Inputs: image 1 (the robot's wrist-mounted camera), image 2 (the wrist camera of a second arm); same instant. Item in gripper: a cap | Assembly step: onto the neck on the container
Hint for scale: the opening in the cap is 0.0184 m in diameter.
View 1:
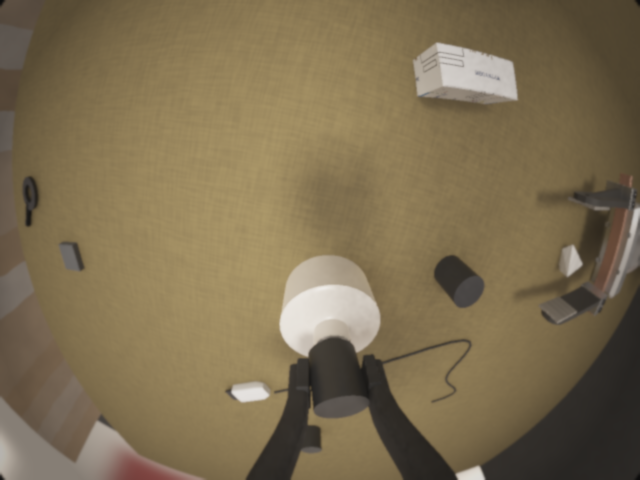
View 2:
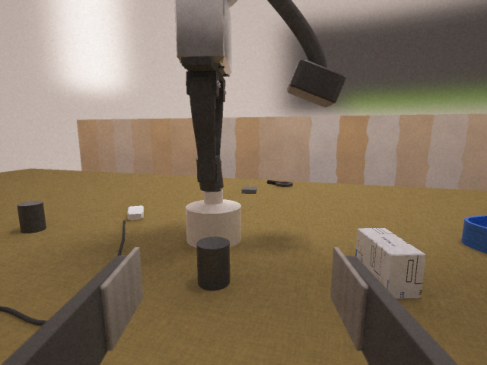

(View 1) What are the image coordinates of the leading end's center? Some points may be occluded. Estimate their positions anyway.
[331, 353]
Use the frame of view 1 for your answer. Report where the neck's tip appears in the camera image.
[333, 348]
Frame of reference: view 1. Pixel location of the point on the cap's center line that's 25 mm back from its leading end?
[340, 401]
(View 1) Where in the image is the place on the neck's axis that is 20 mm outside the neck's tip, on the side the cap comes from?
[336, 383]
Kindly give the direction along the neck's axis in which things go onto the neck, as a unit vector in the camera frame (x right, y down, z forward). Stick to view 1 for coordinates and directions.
[-0.03, -0.36, 0.93]
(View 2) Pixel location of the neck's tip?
[213, 190]
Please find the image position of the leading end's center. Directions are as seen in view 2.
[212, 187]
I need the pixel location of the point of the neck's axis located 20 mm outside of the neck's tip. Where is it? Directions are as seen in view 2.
[212, 168]
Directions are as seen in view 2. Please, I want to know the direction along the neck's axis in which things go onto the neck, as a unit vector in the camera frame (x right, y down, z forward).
[0.00, 0.98, 0.18]
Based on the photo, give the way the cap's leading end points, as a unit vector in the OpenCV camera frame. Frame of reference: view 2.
[0.10, 0.97, 0.24]
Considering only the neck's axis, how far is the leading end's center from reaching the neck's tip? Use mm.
2.0 mm
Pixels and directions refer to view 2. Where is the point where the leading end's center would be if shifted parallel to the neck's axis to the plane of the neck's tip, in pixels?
[212, 190]
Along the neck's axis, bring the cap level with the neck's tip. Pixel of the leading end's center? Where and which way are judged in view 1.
[331, 350]
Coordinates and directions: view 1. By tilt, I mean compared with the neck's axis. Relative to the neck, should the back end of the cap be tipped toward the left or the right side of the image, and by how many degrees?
Toward the left side, 4 degrees
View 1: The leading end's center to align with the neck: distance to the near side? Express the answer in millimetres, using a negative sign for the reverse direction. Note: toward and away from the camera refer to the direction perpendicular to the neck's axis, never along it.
+1.2
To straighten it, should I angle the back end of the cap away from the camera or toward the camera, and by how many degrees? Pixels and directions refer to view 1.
Toward the camera, 6 degrees
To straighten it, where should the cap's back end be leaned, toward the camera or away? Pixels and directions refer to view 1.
It should be leaned toward the camera.
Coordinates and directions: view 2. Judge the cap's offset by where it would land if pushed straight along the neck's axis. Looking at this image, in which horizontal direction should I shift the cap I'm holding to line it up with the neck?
To the right.
